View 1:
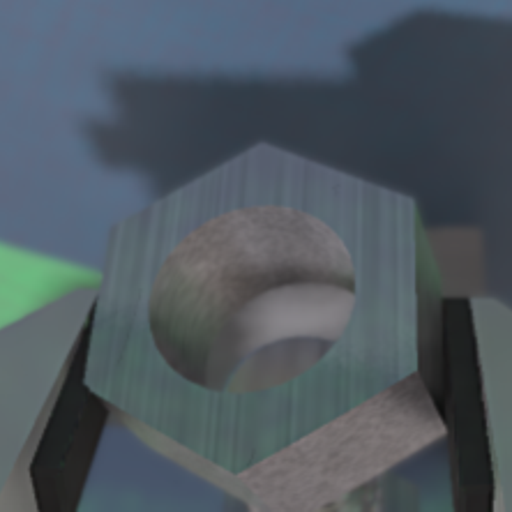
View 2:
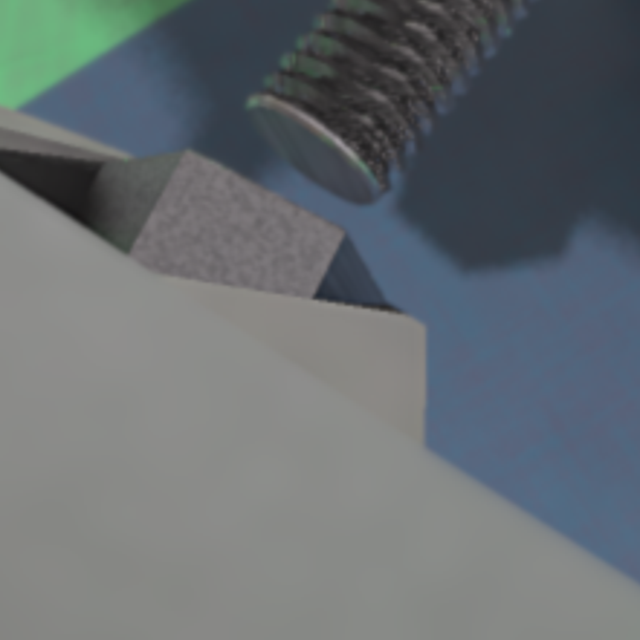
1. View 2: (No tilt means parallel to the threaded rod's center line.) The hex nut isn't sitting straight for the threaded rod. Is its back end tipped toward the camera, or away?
Toward
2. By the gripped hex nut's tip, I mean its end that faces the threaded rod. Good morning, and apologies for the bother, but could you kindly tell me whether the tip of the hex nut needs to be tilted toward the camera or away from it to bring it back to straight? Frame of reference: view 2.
Toward
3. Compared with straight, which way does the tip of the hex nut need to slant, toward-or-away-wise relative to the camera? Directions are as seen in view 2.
Toward the camera
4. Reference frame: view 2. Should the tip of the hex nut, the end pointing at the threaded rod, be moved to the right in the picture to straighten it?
Yes
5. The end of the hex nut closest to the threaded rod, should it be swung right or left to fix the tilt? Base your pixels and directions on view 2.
It should be swung right.
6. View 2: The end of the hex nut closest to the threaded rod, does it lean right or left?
It leans left.
